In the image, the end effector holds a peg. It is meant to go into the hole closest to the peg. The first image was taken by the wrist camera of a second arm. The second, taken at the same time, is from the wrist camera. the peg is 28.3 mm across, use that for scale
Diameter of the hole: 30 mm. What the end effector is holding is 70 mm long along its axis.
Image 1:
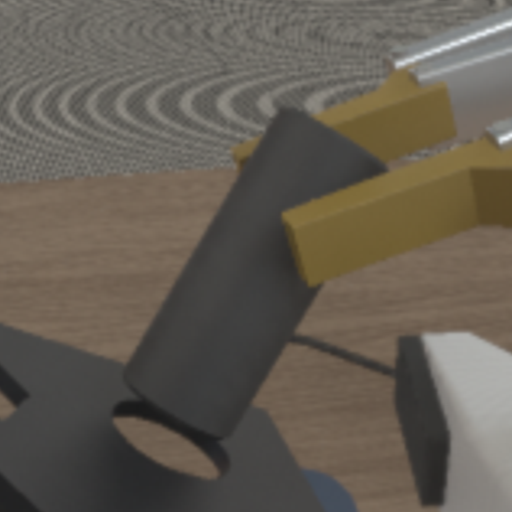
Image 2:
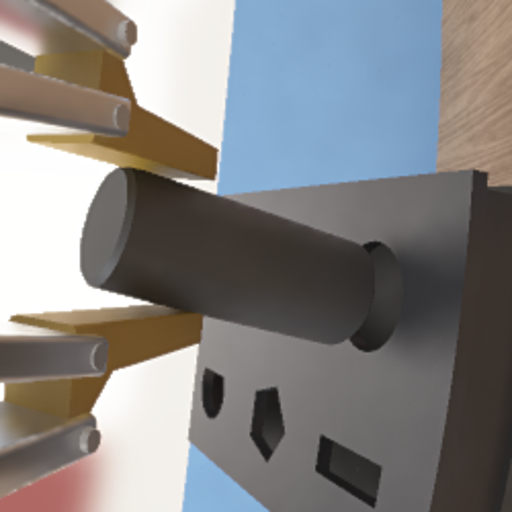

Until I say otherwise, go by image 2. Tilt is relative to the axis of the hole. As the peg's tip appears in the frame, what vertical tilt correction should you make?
Tip tilted up

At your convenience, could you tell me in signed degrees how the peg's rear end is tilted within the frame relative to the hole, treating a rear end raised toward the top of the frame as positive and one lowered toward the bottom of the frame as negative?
+9°

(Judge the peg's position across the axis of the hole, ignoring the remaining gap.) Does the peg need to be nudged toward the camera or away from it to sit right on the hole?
Toward it

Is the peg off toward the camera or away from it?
away

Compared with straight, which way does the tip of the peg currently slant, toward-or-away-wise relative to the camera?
Away from the camera

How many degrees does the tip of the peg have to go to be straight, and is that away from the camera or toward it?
8°, toward the camera

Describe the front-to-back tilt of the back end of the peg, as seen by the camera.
Leaning toward the camera
